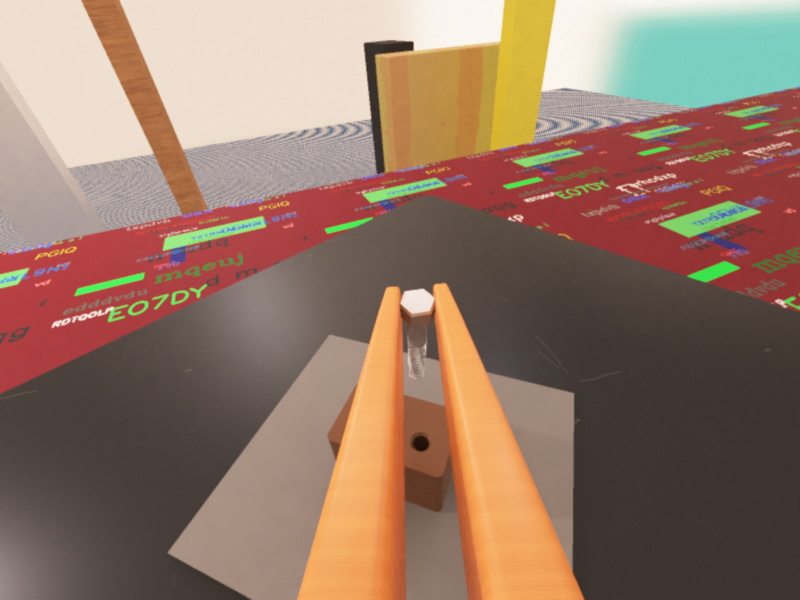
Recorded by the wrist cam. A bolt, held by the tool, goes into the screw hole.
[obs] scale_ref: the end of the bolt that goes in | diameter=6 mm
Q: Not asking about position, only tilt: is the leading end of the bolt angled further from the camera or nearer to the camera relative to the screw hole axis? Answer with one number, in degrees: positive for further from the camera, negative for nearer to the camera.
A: 9

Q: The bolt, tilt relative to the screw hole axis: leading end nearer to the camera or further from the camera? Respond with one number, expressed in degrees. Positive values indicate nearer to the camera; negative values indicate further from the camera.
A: -9

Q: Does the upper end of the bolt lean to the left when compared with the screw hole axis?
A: no

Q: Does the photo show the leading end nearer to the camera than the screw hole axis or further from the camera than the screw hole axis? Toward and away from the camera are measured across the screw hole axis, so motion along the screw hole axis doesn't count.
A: further

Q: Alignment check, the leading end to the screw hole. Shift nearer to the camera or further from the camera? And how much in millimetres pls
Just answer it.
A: nearer, 8.0 mm
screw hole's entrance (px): (421, 441)
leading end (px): (416, 372)
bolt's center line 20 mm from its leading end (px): (417, 337)
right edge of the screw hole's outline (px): (429, 441)
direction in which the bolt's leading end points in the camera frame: [0.03, 0.67, 0.74]

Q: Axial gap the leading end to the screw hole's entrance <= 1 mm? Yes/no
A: no
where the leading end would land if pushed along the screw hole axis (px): (419, 423)
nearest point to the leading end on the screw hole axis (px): (418, 391)
